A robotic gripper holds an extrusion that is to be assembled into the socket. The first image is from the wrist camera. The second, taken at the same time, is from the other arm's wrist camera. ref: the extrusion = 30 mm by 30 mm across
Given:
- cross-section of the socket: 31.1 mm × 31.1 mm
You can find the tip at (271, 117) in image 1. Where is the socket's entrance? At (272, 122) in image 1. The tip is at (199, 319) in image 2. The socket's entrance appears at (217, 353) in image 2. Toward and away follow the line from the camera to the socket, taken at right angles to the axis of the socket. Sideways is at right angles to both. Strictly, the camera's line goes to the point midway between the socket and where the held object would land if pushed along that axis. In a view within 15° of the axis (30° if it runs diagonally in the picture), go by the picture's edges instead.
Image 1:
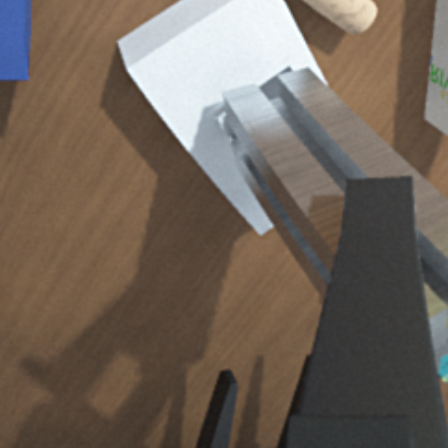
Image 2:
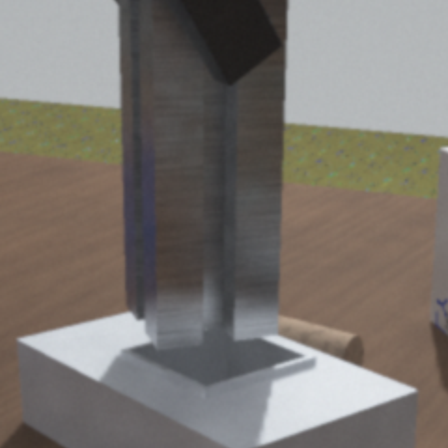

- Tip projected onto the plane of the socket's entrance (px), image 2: (200, 345)
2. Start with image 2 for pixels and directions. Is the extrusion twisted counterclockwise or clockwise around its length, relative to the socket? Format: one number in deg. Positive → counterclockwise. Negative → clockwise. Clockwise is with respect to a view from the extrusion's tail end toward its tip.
-20.4
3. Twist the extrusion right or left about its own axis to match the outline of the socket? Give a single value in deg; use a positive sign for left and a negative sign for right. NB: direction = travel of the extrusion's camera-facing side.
-20.4
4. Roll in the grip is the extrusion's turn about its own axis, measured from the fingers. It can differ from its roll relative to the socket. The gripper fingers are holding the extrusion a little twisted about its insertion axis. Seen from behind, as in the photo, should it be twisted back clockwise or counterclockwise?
Counterclockwise
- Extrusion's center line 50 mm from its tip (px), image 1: (346, 212)
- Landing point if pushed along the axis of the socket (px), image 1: (263, 107)
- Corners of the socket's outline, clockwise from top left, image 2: (128, 350), (227, 324), (307, 356), (206, 386)
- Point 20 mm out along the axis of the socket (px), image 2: (217, 274)
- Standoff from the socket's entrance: 6.7 mm
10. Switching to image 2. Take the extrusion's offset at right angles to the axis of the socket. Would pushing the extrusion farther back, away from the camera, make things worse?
Yes
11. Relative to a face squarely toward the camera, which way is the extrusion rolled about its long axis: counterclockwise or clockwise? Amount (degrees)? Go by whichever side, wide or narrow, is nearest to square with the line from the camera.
Counterclockwise, 17.3 degrees
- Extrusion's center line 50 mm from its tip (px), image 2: (200, 118)
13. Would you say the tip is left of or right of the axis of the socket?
Left
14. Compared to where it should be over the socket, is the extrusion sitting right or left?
left
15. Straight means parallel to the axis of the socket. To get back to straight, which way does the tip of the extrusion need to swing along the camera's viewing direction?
Toward the camera
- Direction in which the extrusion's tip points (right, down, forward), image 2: [-0.03, 0.91, 0.41]
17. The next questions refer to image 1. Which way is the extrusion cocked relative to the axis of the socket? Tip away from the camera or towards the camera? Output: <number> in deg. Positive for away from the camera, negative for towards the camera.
-2.9
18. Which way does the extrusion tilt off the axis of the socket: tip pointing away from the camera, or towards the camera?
Towards
